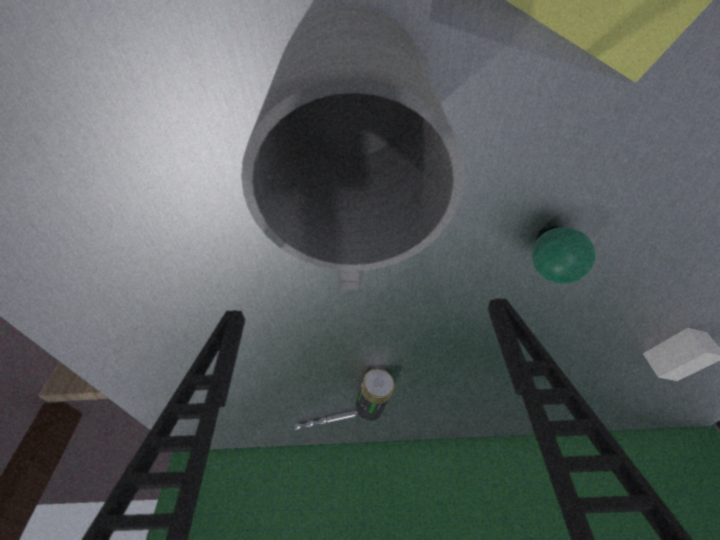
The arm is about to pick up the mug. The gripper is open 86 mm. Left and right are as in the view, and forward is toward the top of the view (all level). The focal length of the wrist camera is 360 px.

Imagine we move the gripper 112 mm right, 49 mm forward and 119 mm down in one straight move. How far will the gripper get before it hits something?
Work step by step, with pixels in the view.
Path of the gripper's tip: [365, 309] to [588, 47]
Height above the table: 114 mm to -5 mm
After 34 mm, a finger hits the mug at [302, 252].
Answer: About 34 mm
